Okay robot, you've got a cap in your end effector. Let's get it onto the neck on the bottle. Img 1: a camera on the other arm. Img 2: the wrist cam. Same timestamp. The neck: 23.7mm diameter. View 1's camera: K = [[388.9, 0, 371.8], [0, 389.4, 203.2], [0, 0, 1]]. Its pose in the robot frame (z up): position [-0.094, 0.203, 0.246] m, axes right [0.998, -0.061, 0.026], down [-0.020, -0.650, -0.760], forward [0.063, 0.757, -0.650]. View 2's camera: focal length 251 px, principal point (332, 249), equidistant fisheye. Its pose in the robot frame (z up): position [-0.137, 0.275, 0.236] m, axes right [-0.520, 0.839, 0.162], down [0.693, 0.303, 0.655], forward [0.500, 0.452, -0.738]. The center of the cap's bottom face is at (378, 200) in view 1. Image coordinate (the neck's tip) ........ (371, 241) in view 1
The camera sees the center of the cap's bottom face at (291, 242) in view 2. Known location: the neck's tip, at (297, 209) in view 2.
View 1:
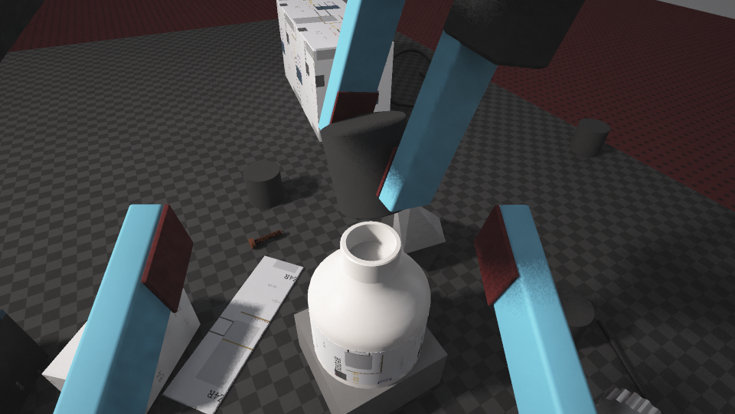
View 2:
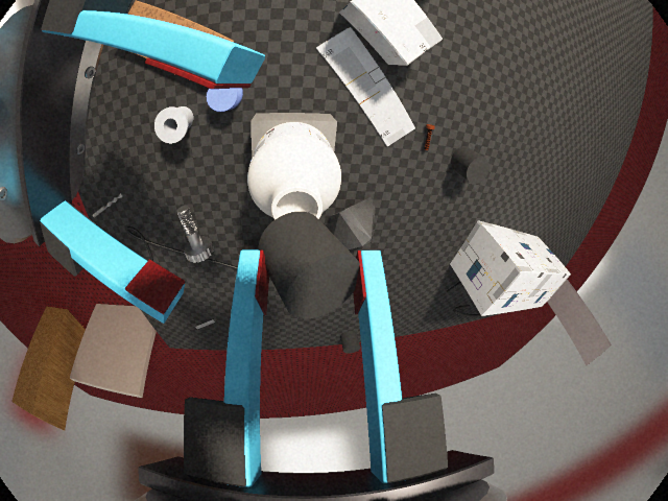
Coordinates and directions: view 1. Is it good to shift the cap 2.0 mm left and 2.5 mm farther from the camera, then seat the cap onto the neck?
No. Tilt the cap's rear end 13° right and 16° closer to the camera, pivoting on its leading end. Then make that move, and push it straight on.
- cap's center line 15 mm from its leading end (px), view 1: (370, 158)
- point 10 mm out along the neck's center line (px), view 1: (371, 222)
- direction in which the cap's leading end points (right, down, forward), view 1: [0.19, 0.90, 0.40]
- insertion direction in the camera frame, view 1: [-0.03, 0.76, 0.65]
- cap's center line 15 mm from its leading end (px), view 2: (308, 266)
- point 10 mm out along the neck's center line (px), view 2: (298, 222)
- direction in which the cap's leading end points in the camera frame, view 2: [-0.50, -0.56, 0.66]
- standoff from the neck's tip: 22.7 mm
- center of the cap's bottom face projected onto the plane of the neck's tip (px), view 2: (290, 210)
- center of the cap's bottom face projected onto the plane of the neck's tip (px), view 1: (376, 246)
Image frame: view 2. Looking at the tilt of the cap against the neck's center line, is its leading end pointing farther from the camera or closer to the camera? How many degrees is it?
2° farther
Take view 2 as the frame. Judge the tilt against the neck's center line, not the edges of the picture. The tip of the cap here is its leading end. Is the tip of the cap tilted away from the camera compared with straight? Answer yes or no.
yes
